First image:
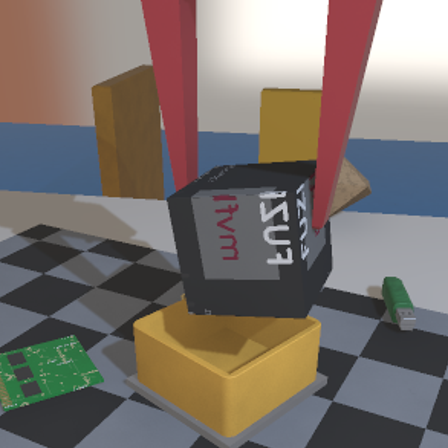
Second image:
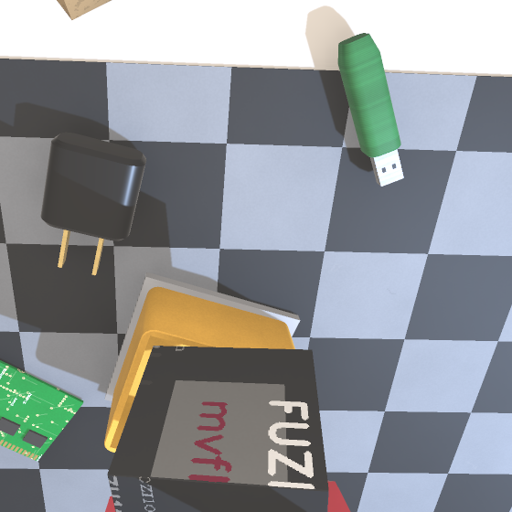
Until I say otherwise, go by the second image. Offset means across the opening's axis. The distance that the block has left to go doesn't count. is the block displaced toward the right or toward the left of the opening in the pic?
toward the right
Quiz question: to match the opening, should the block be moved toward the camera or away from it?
Away from it
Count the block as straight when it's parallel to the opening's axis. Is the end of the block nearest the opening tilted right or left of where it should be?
right
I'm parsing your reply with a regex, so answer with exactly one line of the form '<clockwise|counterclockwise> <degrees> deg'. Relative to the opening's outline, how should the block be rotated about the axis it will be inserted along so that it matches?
clockwise 23 deg
